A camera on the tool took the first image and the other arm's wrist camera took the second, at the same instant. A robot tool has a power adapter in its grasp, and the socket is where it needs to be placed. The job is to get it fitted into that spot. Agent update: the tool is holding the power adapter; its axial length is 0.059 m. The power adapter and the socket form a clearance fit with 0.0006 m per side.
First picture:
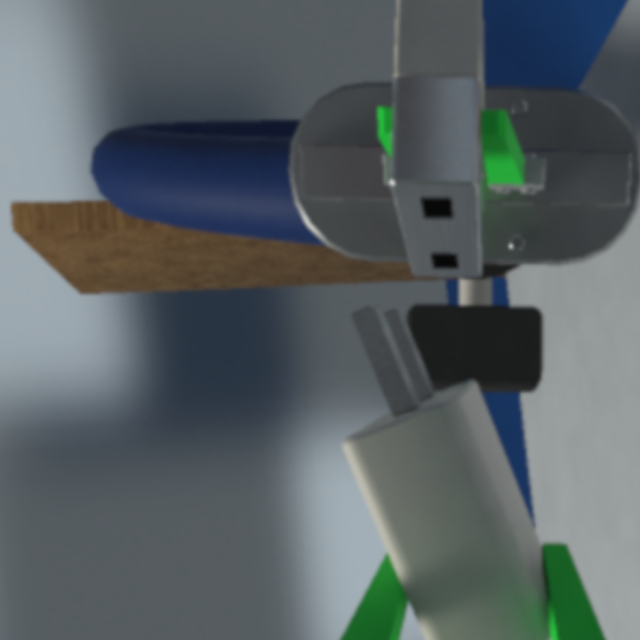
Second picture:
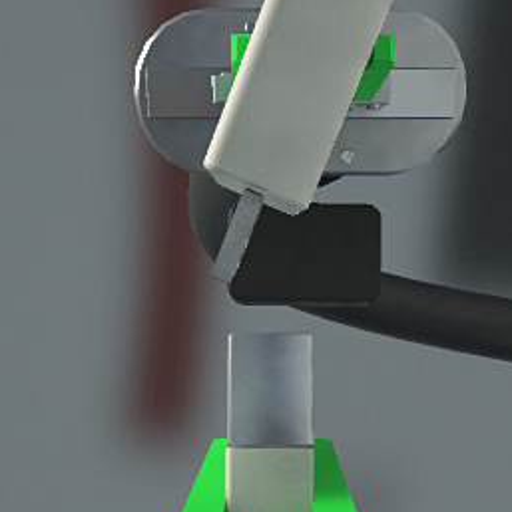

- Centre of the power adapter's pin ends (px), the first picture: (377, 310)

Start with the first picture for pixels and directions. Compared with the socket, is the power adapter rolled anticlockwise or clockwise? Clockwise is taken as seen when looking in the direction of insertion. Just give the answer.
Anticlockwise
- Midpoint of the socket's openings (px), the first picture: (441, 236)

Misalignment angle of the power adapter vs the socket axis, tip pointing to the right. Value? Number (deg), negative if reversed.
-24

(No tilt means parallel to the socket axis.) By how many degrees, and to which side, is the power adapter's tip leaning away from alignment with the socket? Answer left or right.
24 degrees, left
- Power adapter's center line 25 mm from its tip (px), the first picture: (431, 442)

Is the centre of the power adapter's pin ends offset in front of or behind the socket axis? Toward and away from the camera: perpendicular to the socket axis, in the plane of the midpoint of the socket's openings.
In front

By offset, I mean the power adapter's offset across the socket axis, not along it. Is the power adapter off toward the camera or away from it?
toward
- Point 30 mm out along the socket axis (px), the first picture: (437, 392)

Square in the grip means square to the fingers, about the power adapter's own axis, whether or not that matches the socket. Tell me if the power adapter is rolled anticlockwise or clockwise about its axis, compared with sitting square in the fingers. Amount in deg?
Anticlockwise, 2 degrees
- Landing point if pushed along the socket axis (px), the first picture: (381, 219)
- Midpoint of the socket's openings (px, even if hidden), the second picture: (272, 352)
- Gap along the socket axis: 17.0 mm
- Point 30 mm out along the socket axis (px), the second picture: (272, 205)
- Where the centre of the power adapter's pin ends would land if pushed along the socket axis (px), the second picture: (222, 357)
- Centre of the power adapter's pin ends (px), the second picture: (223, 276)
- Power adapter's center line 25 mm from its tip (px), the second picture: (268, 161)

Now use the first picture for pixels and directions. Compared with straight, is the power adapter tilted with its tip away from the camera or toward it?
It's tilted with its tip toward the camera.

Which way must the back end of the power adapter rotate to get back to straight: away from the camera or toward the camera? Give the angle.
Toward the camera, 16°

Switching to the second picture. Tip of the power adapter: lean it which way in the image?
Right
